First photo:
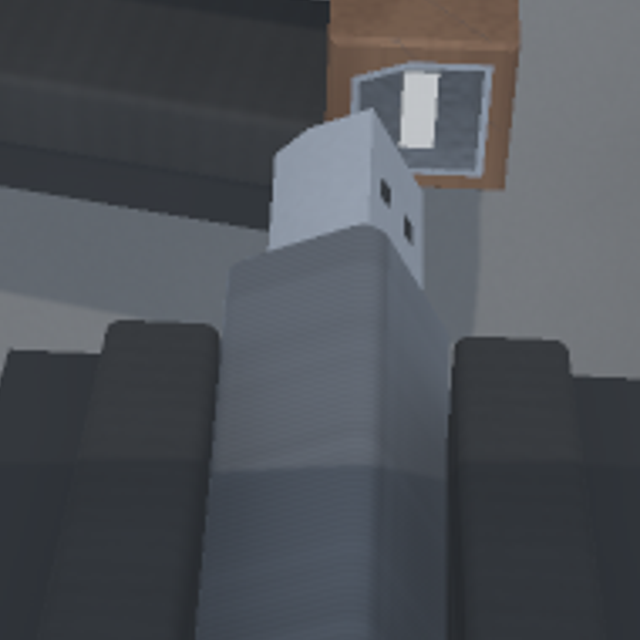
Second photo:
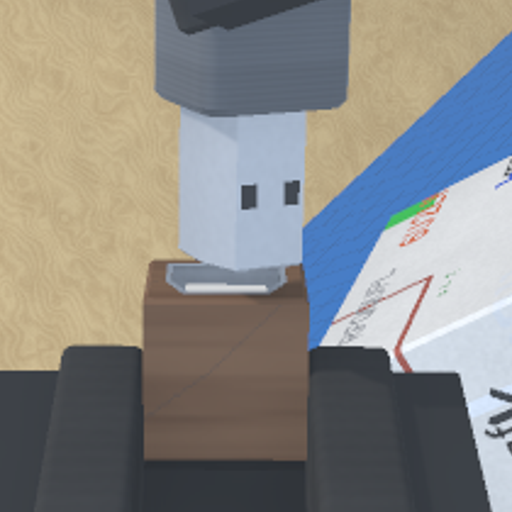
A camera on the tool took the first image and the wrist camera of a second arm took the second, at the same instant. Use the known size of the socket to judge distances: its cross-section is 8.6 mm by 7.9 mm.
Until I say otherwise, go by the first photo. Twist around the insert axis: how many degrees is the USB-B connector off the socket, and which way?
26.4°, counterclockwise
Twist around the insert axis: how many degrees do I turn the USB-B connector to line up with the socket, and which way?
26.4°, clockwise
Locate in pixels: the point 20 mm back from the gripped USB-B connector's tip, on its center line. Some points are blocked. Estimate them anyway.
(335, 401)
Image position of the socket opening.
(418, 119)
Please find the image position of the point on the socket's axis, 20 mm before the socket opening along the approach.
(418, 346)
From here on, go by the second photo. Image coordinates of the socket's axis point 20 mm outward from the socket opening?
(227, 24)
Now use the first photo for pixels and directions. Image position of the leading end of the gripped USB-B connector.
(346, 165)
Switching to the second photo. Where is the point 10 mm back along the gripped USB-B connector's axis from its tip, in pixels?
(249, 128)
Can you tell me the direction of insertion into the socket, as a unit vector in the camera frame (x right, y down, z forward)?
[0.00, 0.96, 0.29]
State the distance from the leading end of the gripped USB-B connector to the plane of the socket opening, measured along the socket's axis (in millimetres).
2.9
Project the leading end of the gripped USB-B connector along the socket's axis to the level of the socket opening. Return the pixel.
(246, 294)
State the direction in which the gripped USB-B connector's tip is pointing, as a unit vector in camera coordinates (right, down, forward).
[-0.02, 0.95, 0.30]
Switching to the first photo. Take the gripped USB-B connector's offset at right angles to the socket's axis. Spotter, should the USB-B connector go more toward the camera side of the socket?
Yes
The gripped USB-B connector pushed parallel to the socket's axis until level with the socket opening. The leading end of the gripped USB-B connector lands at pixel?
(347, 134)
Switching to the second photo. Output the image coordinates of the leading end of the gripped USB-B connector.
(246, 257)
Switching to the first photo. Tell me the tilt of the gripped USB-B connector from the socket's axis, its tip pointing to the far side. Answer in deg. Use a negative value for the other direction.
-0.7
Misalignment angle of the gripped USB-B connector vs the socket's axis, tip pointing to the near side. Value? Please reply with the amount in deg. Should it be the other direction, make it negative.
0.7
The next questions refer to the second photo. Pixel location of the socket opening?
(226, 278)
